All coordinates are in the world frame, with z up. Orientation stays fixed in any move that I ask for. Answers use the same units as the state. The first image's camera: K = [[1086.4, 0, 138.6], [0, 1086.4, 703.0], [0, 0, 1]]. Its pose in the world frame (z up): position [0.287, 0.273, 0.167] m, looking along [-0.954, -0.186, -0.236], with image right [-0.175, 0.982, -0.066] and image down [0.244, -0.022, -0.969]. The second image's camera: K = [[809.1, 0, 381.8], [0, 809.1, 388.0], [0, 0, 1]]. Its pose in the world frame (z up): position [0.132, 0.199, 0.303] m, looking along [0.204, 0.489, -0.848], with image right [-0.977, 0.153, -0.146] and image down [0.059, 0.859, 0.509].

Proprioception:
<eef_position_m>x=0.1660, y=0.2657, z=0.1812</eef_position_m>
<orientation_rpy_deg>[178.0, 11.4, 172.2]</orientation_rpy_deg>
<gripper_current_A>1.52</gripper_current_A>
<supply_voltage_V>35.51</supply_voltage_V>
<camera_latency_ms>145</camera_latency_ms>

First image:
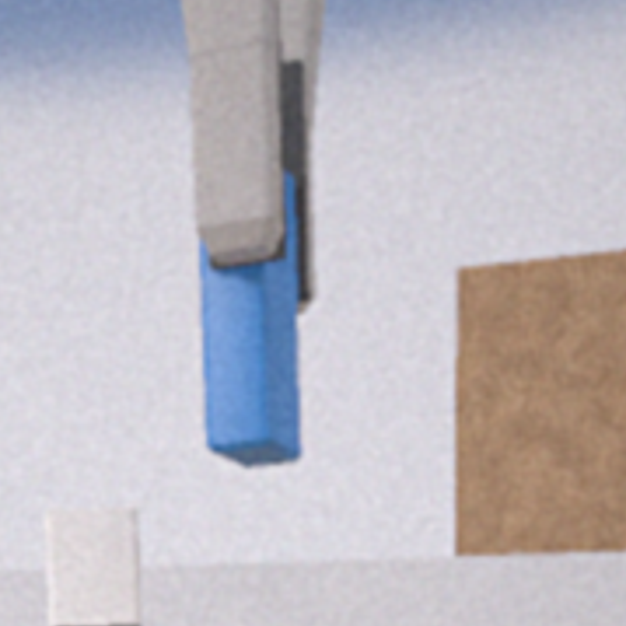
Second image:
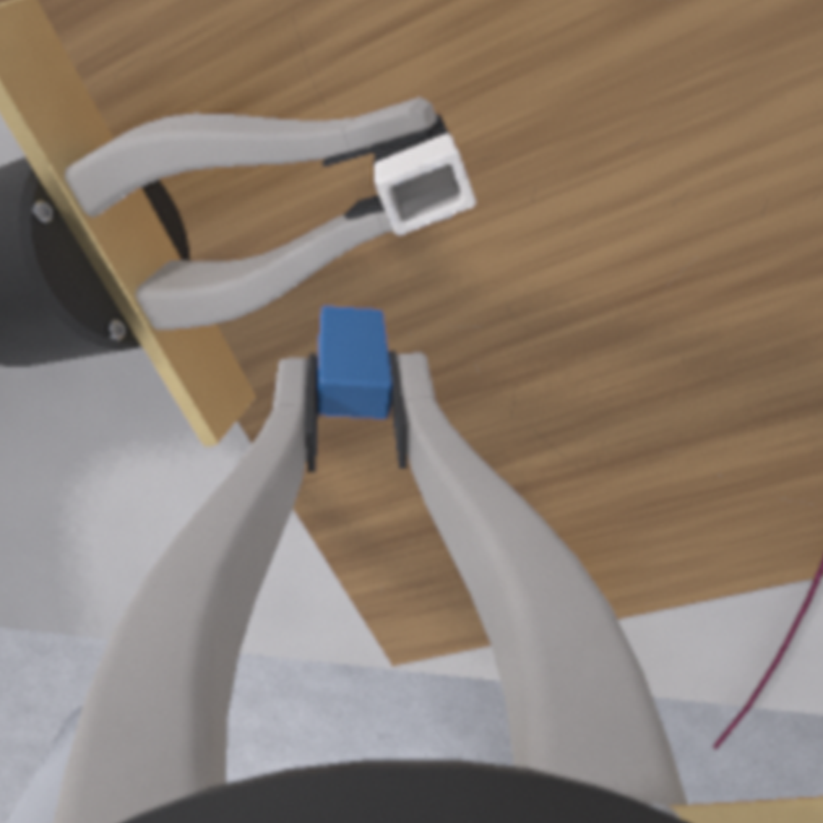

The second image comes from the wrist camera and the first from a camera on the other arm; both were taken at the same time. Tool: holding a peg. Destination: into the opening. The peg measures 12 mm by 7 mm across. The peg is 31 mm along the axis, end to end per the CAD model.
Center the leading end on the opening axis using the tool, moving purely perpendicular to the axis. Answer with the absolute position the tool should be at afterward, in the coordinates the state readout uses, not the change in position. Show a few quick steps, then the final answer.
Now at x=0.1660, y=0.2657, z=0.1812
Move by x=-0.0175, y=-0.0219, z=-0.0031
x: 0.1660 - 0.0175 = 0.1485
y: 0.2657 - 0.0219 = 0.2438
z: 0.1812 - 0.0031 = 0.1781
Final answer: x=0.1485, y=0.2438, z=0.1781
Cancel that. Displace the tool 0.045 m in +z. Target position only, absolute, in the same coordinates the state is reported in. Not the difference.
x=0.1660, y=0.2657, z=0.2262
